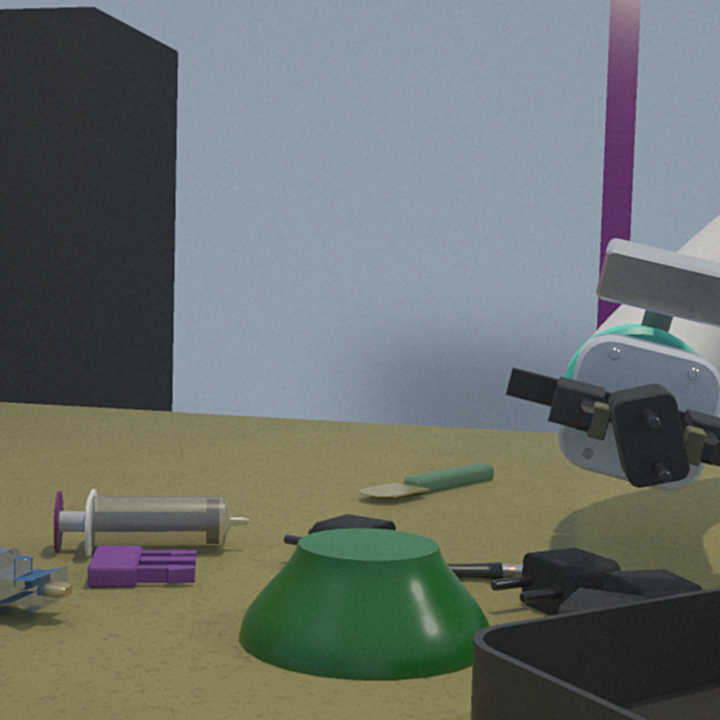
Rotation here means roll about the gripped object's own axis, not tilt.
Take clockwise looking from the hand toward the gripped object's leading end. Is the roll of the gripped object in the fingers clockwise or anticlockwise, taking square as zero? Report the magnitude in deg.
26° clockwise
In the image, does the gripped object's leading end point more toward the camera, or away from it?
toward
